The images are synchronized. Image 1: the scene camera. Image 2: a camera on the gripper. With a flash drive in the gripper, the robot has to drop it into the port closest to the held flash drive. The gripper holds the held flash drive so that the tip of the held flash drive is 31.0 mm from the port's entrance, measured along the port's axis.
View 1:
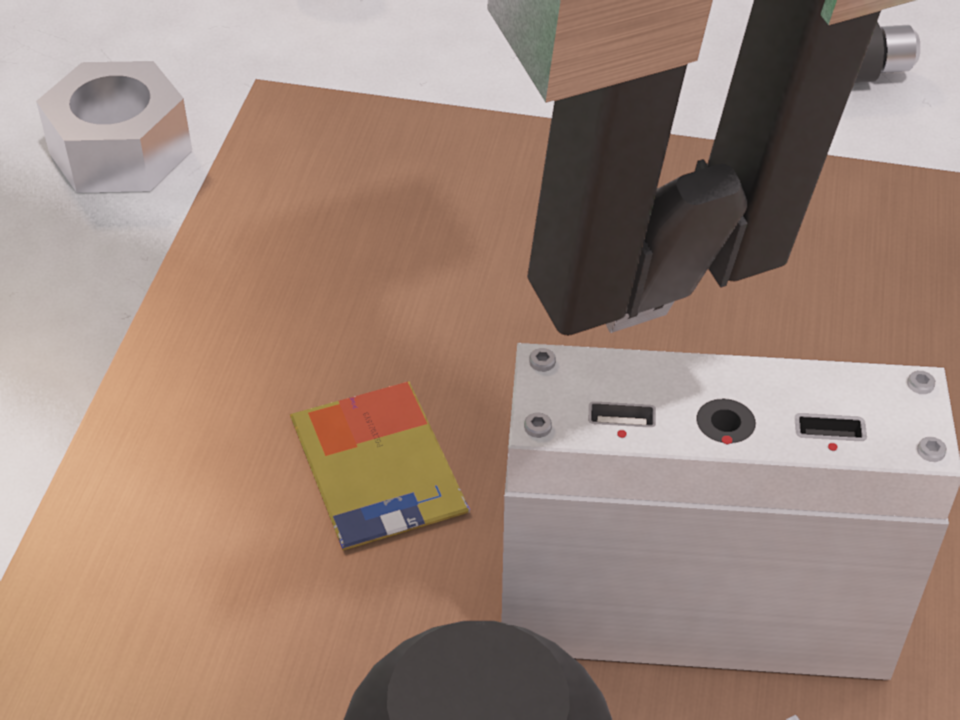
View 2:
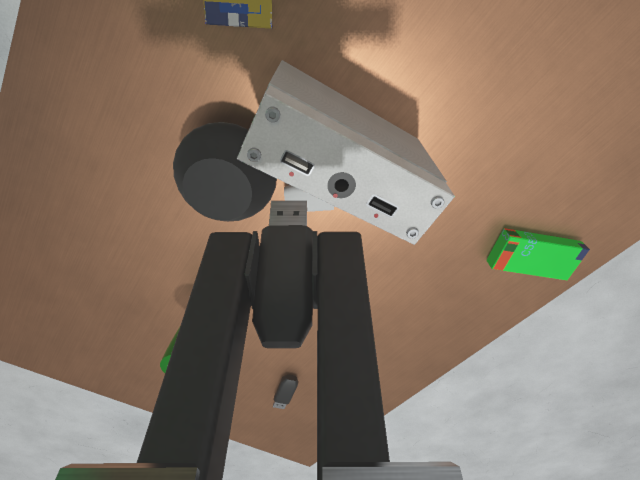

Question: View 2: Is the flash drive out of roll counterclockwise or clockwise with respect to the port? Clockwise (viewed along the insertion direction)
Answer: counterclockwise
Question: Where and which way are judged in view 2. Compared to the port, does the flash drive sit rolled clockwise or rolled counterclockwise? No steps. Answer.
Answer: counterclockwise
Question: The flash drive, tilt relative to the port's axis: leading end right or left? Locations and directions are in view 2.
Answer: left
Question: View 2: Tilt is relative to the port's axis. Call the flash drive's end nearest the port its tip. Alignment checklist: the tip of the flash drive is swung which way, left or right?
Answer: left
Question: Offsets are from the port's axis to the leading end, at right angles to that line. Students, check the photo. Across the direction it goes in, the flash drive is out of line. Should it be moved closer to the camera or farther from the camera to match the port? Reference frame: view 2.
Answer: Closer
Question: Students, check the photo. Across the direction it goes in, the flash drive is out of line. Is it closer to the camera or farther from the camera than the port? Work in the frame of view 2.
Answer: Farther
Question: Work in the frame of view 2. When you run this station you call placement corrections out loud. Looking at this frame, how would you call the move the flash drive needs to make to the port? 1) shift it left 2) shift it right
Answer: 2
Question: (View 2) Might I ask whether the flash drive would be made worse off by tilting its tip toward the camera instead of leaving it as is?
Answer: Yes
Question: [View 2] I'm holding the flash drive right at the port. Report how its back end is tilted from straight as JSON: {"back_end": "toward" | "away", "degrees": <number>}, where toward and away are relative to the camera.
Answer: {"back_end": "away", "degrees": 21}
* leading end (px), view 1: [633, 314]
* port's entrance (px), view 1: [622, 414]
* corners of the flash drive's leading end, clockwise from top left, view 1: [599, 312], [656, 294], [666, 315], [609, 334]
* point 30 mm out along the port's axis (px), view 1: [633, 308]
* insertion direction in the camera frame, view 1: [-0.01, 0.68, 0.73]
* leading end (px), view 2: [289, 204]
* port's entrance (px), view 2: [297, 163]
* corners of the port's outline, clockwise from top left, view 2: [286, 150], [313, 165], [308, 175], [280, 161]
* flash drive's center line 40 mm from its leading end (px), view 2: [283, 315]
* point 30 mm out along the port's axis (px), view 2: [292, 197]
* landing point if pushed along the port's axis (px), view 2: [294, 167]
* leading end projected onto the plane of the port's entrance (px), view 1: [621, 423]
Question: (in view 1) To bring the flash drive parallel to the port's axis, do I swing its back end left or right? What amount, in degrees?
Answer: left, 11 deg
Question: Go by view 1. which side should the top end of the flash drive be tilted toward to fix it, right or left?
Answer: left
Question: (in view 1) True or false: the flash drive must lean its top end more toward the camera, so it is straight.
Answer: False
